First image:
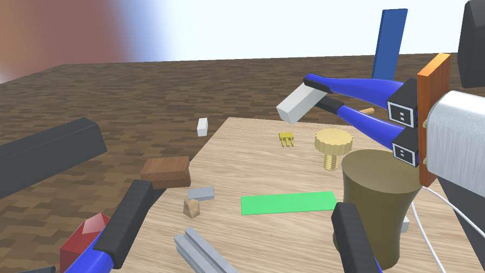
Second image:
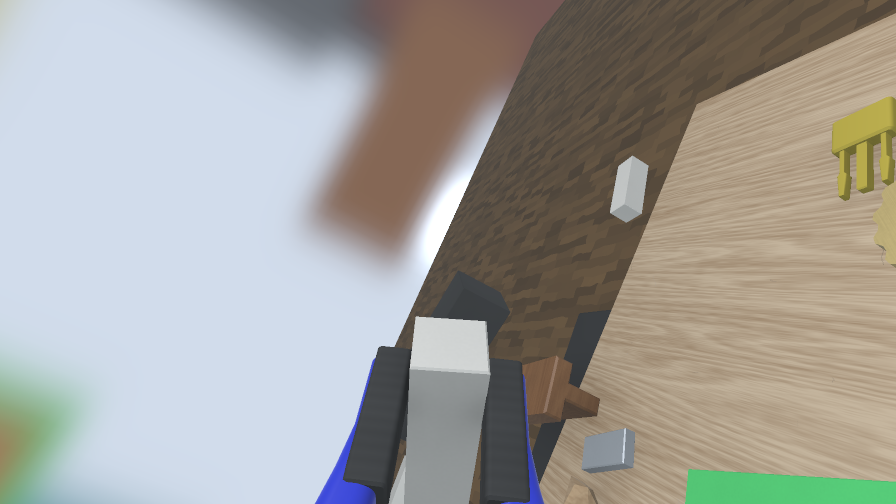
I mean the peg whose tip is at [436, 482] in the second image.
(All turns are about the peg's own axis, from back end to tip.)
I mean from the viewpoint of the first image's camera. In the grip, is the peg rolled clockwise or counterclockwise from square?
Clockwise
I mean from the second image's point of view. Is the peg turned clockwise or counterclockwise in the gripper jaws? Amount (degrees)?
Counterclockwise, 3°
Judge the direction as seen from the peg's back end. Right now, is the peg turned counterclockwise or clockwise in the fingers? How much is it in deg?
Counterclockwise, 3°
